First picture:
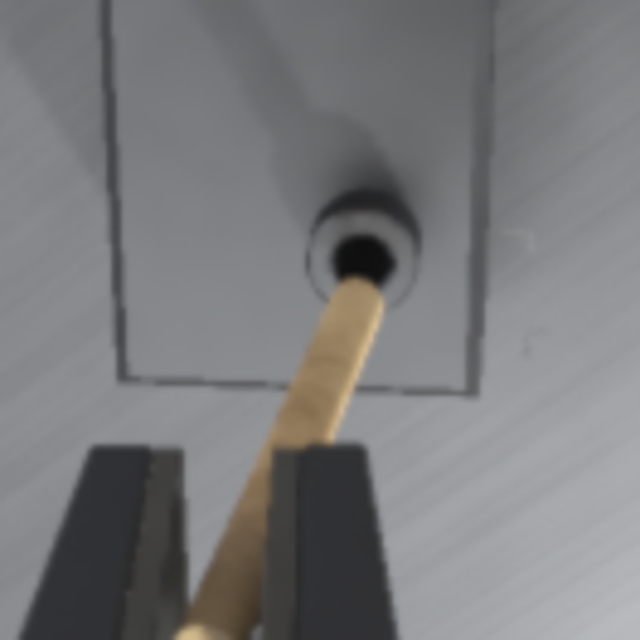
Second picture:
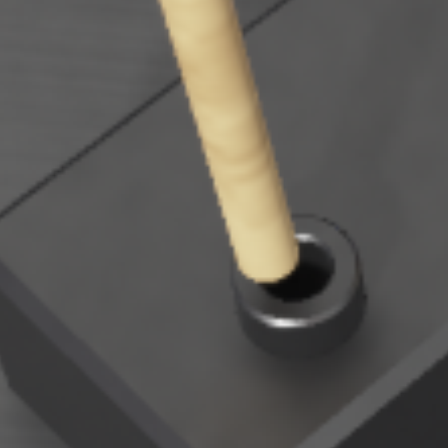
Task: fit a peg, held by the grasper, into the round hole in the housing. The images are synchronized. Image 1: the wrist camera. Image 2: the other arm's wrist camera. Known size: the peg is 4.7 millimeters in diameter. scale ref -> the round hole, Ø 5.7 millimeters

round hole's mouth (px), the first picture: (361, 264)
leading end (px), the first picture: (356, 304)
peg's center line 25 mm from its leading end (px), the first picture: (303, 429)
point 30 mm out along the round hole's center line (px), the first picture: (331, 413)
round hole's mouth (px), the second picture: (294, 267)
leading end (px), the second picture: (268, 255)
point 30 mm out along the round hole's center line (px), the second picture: (252, 49)
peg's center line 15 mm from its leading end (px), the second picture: (235, 139)
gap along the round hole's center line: 0.0041 m
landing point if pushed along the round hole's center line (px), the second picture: (273, 282)
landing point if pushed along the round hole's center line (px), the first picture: (360, 286)
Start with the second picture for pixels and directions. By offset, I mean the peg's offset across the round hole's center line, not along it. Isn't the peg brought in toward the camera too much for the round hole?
Yes
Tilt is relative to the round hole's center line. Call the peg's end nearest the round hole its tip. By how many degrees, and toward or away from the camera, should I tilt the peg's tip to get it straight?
4 degrees, away from the camera.
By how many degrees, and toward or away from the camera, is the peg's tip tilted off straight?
4 degrees, toward the camera.
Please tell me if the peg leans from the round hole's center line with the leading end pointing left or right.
right
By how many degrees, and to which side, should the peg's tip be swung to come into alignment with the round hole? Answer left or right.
2 degrees, left
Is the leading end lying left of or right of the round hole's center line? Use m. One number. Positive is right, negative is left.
-0.0018
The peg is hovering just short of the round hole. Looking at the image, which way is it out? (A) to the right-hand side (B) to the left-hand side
B
